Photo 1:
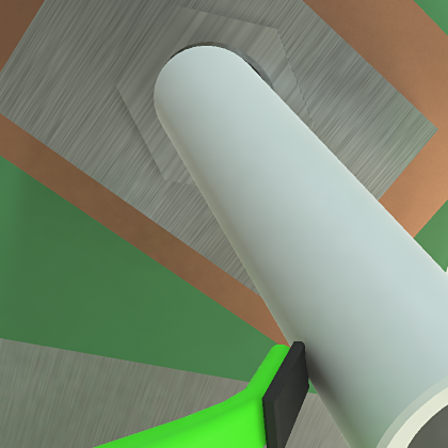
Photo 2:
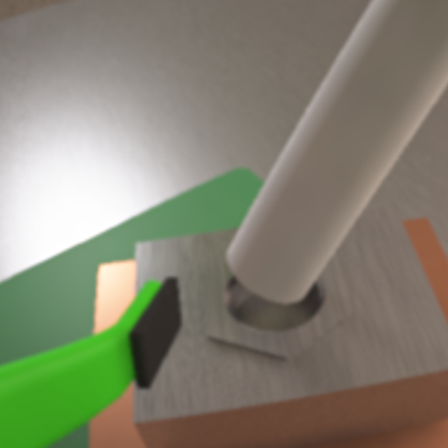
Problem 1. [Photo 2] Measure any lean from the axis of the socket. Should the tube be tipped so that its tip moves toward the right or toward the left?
Its tip should move toward the right.

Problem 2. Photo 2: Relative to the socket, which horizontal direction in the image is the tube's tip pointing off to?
Left

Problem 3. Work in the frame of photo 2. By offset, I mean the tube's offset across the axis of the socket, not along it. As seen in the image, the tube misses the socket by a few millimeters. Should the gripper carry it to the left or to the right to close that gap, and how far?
To the right, 1.5 mm

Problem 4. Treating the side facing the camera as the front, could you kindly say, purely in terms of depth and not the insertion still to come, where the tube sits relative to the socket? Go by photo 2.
Behind it

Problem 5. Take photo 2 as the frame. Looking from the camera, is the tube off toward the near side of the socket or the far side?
Far side

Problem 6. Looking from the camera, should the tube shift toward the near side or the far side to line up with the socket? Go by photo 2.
Near side

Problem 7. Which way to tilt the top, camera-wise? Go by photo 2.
Toward the camera.

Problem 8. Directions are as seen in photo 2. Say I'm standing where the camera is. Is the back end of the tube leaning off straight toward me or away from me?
Away

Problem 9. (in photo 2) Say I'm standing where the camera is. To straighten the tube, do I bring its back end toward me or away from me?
Toward
